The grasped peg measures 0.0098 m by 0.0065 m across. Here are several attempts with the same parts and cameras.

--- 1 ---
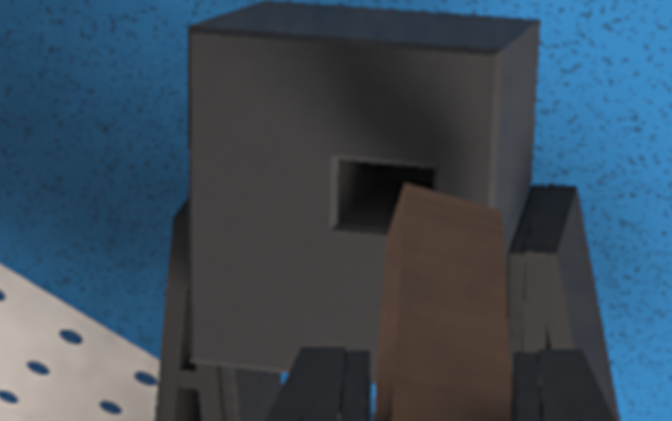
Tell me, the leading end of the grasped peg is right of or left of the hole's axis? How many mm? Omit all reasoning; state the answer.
7.4 mm right

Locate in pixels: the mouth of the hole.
(383, 197)

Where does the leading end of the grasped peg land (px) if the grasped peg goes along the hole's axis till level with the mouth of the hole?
(454, 210)

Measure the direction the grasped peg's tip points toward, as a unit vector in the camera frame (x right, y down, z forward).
[-0.01, -0.51, 0.86]

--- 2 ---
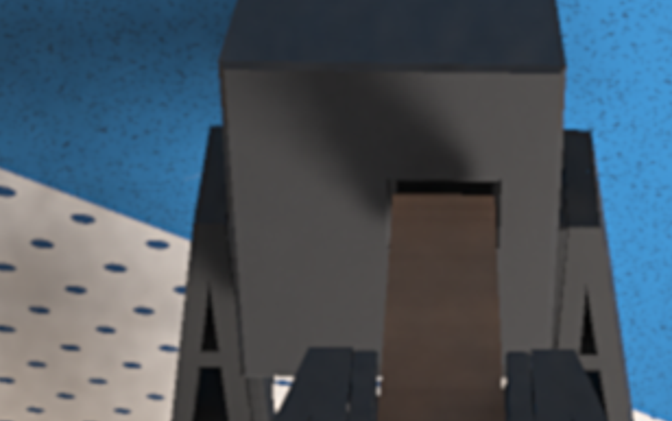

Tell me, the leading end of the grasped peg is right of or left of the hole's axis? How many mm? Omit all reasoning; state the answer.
0.0 mm

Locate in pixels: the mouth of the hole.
(443, 213)

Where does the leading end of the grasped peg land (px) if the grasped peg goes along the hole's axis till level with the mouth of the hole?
(443, 213)

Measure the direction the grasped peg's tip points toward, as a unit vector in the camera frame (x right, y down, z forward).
[-0.01, -0.51, 0.86]

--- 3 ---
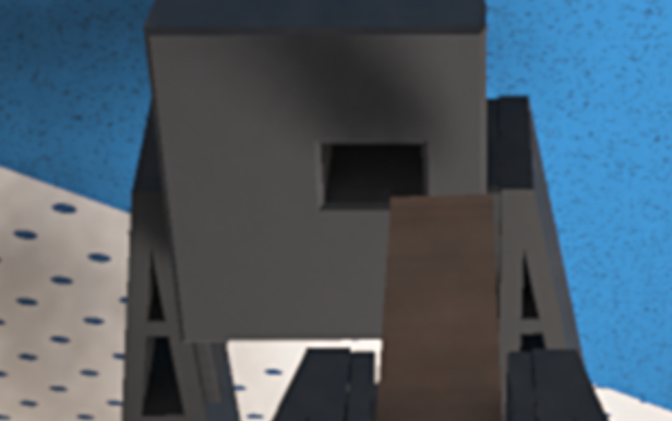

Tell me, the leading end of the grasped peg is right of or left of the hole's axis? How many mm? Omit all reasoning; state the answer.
7.3 mm right

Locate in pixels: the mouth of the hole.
(372, 175)

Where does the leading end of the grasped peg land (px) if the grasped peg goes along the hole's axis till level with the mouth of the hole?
(443, 194)

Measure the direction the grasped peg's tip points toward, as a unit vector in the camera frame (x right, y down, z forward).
[-0.01, -0.51, 0.86]

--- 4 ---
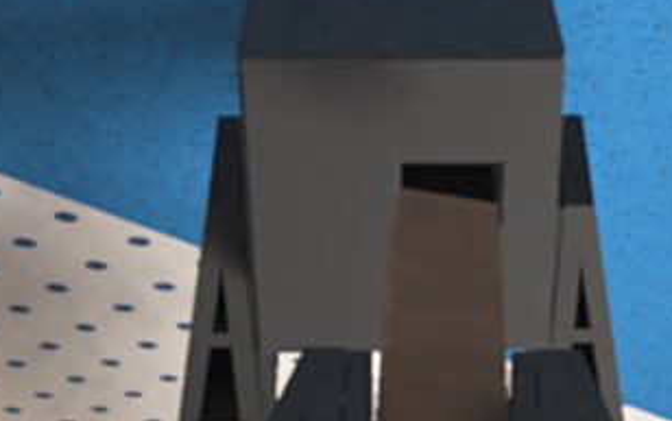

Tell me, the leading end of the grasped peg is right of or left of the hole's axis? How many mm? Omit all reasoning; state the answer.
0.9 mm left

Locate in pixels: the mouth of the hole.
(449, 193)

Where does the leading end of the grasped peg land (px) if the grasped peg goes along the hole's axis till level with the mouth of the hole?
(439, 173)

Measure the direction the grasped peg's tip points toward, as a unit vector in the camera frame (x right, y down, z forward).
[-0.01, -0.51, 0.86]

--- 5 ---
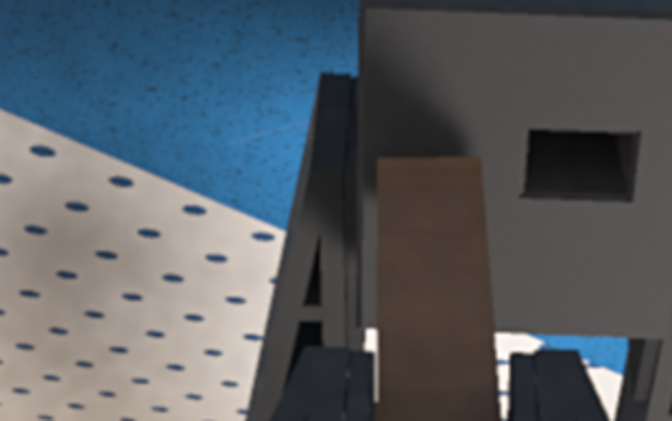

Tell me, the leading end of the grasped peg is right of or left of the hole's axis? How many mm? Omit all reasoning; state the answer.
14.5 mm left

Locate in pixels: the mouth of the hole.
(578, 164)

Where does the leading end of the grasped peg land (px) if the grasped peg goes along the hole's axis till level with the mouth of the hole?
(429, 179)

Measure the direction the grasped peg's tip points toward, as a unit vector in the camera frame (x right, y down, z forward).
[-0.05, -0.63, 0.78]

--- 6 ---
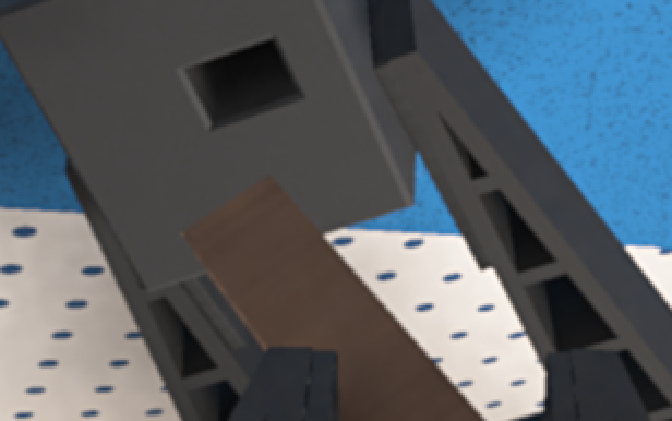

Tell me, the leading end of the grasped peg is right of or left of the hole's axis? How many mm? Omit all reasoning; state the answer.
3.0 mm right

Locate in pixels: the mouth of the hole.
(240, 83)

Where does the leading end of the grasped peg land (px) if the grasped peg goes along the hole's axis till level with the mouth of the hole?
(261, 122)

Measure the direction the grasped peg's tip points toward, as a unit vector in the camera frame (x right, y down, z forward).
[-0.52, -0.50, 0.69]

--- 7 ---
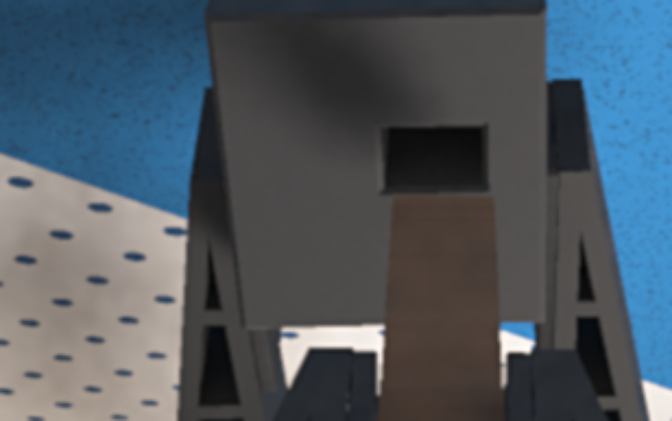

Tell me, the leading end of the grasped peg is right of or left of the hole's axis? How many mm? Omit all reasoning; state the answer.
1.2 mm right

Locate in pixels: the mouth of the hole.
(432, 159)

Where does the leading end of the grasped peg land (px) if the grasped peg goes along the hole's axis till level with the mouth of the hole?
(443, 190)

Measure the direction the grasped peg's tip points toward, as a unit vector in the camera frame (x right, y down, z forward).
[-0.01, -0.51, 0.86]

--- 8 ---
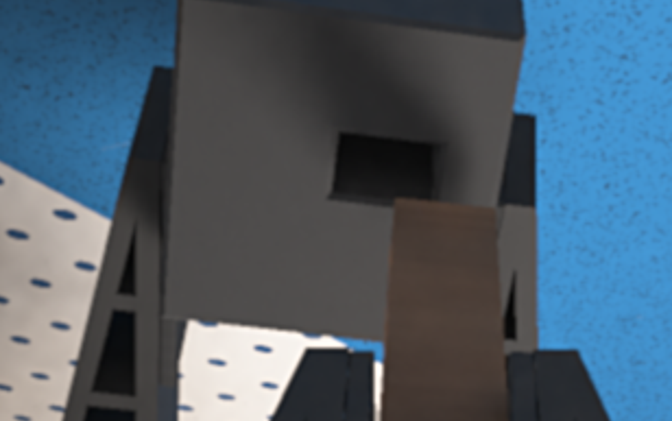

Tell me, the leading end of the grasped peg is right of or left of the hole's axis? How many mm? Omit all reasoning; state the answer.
5.8 mm right

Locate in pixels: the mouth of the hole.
(385, 171)

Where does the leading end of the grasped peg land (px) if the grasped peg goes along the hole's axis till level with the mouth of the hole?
(441, 215)

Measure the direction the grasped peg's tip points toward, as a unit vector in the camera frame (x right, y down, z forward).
[-0.02, -0.49, 0.87]
